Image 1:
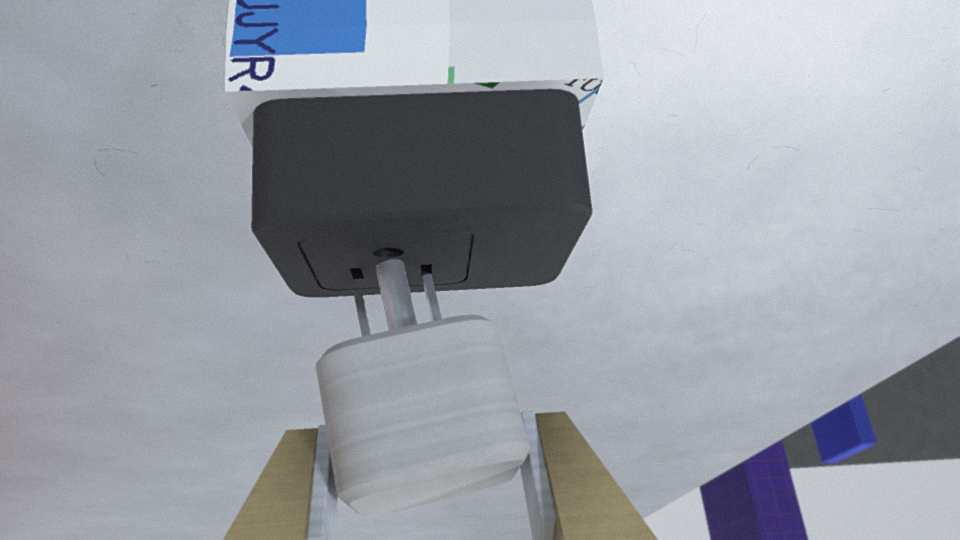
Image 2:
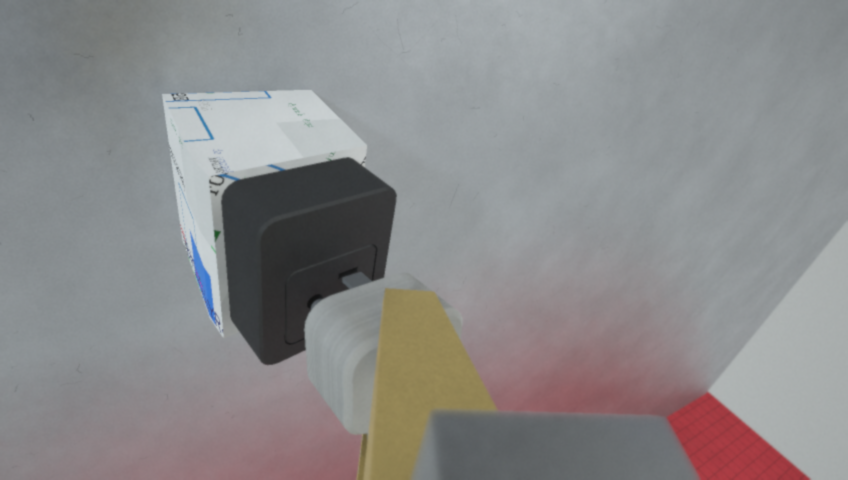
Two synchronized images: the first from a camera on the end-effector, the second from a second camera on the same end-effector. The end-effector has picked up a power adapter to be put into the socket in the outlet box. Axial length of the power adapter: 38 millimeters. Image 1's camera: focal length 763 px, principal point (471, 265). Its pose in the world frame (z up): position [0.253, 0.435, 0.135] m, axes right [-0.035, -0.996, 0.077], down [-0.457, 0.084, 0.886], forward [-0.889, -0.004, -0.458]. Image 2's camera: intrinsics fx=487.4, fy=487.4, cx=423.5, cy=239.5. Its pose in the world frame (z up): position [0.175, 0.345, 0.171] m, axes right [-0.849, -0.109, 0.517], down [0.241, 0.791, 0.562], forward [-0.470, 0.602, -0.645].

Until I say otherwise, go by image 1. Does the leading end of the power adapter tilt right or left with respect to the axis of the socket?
left
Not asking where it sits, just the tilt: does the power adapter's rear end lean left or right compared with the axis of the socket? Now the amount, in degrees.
9 deg right
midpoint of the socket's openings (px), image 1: (390, 263)
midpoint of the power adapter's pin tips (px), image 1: (391, 275)
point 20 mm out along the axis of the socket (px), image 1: (394, 375)
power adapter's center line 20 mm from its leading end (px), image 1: (414, 384)
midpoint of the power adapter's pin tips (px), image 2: (336, 299)
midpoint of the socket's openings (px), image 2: (332, 294)
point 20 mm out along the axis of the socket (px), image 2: (371, 336)
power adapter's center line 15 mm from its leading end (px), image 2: (362, 325)
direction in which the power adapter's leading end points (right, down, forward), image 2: [-0.60, -0.41, 0.69]
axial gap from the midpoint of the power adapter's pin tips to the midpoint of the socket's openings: 2.4 mm
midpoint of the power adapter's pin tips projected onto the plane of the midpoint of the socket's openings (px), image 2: (331, 294)
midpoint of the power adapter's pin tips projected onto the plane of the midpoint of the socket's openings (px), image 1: (390, 263)
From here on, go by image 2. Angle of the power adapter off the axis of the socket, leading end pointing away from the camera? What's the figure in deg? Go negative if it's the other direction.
11
